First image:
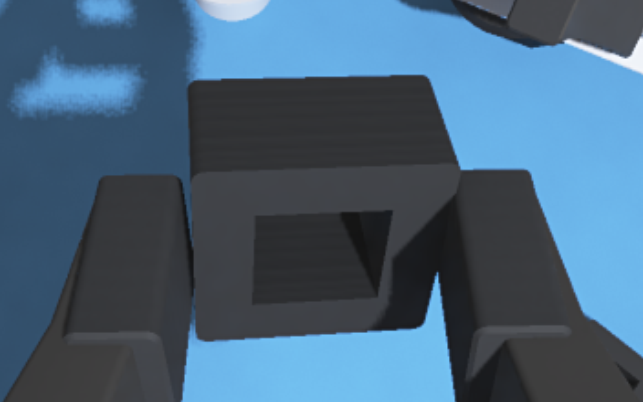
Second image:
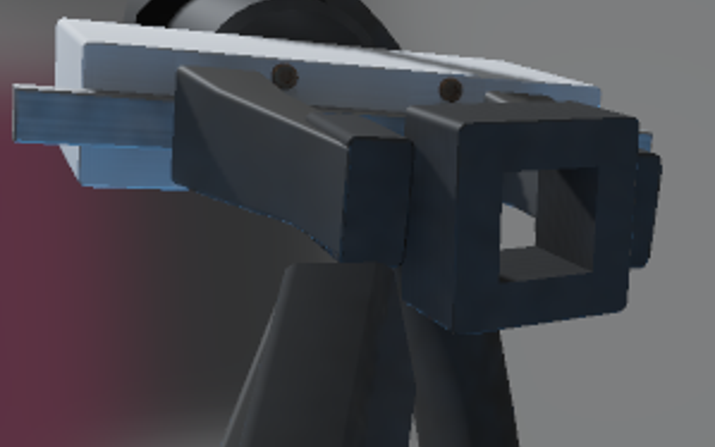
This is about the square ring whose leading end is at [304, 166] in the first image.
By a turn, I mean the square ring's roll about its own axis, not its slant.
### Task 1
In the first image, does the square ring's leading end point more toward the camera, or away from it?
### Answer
away

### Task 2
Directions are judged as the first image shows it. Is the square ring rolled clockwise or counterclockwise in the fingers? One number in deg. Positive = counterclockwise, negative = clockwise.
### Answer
-5

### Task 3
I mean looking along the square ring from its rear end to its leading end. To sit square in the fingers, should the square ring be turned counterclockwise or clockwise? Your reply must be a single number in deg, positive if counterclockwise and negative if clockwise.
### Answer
5

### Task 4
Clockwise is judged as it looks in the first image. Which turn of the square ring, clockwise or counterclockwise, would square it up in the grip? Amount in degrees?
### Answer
5° counterclockwise
